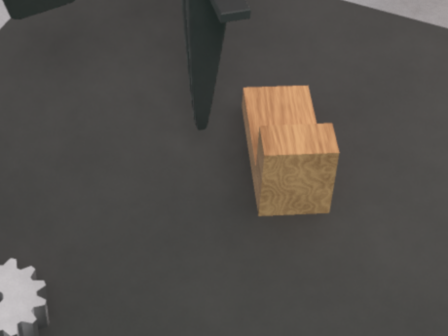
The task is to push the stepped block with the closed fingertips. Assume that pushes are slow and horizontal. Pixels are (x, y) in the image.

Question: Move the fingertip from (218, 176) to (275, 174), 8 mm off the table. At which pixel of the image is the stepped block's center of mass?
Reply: (288, 151)

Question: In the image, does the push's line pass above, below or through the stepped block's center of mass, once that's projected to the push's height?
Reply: Below it

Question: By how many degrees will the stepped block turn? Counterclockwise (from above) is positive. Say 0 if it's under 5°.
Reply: 17
